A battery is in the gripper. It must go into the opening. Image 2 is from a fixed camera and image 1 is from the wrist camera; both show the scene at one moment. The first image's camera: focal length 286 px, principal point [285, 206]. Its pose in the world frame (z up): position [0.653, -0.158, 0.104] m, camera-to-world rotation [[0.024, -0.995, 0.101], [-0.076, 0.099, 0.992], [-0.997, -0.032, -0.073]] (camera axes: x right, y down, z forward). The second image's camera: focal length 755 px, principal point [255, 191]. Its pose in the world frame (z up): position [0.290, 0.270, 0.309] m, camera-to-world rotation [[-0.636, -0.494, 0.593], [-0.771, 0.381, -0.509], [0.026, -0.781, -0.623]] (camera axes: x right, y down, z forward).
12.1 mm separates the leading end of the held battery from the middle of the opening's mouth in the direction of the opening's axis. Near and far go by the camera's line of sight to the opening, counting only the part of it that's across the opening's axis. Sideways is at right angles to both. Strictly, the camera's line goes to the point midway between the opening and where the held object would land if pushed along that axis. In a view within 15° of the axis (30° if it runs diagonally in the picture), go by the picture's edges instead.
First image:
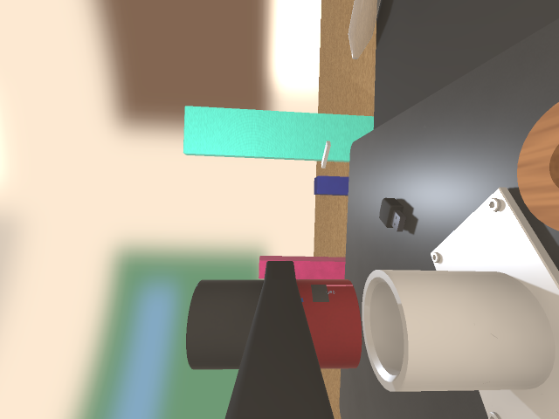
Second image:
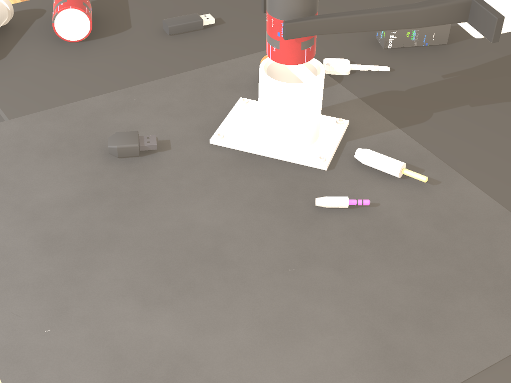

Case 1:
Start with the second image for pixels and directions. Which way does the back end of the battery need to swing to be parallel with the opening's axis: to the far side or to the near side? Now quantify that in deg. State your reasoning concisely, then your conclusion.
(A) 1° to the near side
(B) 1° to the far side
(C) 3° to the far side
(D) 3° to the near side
If it were straight, the battery would be seen about 62° from end-on
It's seen about 59° from end-on
Its back end leans 62 - 59 = 3° to the near side, so its tip points to the far side
Final answer: C

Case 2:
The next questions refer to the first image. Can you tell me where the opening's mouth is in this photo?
[380, 326]

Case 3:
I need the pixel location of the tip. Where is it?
[350, 321]

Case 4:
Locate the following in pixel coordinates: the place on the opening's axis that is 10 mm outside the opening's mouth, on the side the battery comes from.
[356, 326]

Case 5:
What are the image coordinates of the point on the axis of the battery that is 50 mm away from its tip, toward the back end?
[226, 322]

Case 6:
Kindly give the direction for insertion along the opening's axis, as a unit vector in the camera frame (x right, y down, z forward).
[1.00, 0.03, 0.07]

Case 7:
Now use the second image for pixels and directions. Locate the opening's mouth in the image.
[292, 68]

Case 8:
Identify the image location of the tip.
[290, 52]

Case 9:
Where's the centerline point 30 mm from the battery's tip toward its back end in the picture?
[292, 11]

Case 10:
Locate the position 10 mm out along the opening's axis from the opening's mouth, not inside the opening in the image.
[293, 55]

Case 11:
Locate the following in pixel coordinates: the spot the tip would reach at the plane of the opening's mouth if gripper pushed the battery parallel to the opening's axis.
[289, 68]

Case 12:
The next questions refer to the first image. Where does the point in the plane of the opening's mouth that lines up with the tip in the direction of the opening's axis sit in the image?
[379, 321]

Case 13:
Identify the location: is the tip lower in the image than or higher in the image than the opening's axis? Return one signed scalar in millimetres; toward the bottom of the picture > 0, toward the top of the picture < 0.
-1.6
